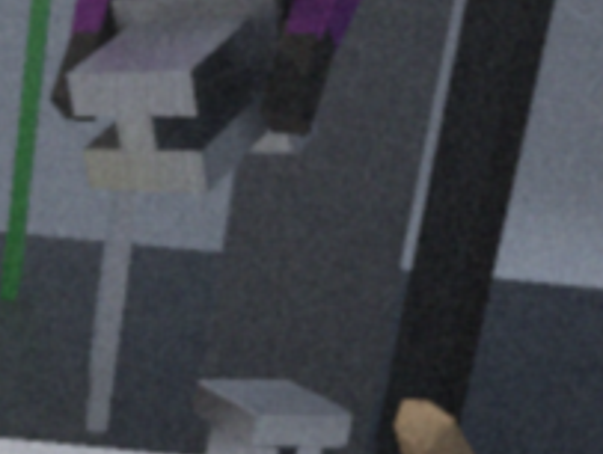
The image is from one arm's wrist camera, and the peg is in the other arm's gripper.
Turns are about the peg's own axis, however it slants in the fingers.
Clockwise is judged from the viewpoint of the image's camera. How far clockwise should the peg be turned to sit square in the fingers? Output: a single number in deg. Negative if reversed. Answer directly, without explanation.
+5.2
